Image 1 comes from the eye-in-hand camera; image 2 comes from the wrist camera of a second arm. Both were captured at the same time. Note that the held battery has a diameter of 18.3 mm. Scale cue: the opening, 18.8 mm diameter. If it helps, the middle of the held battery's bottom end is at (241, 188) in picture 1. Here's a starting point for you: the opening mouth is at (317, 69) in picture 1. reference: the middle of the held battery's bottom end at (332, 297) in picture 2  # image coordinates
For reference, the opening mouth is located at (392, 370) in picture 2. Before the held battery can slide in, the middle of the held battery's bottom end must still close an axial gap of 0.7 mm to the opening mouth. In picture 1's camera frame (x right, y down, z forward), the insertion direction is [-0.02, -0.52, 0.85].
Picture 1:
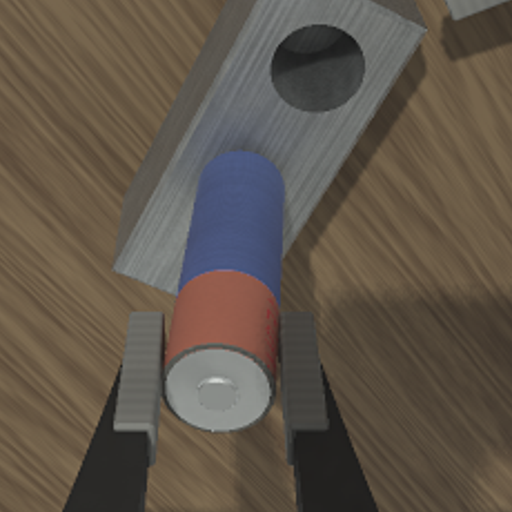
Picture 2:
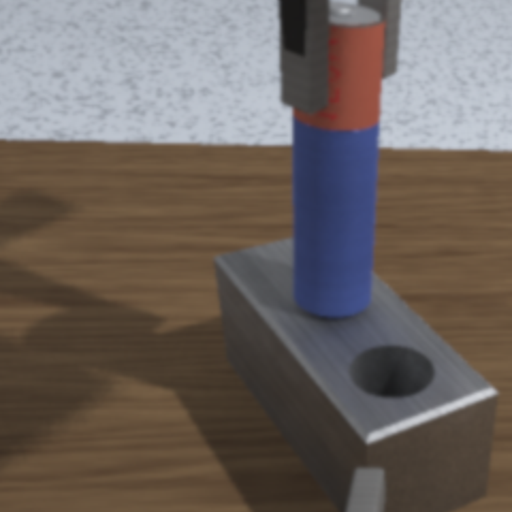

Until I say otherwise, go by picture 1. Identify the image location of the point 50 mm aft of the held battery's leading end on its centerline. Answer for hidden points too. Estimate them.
(224, 333)

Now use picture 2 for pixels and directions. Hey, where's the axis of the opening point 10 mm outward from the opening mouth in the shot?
(392, 333)

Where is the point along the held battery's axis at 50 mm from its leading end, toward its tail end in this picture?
(336, 88)

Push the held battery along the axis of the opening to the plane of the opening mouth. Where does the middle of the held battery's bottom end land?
(332, 300)

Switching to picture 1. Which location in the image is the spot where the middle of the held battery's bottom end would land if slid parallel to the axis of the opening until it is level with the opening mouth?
(241, 186)

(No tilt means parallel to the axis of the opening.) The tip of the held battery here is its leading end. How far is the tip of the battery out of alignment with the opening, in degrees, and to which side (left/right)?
4 degrees, right

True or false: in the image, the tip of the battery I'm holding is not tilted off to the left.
True

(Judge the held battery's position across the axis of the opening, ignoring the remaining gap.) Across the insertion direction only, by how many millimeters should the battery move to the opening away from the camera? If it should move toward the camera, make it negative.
-24.7 mm

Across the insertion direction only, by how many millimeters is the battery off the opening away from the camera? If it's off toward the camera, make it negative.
+24.7 mm

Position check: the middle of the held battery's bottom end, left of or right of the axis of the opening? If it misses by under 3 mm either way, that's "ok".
Left

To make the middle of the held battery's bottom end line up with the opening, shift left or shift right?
Right

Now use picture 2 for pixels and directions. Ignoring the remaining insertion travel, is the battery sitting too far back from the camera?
Yes.
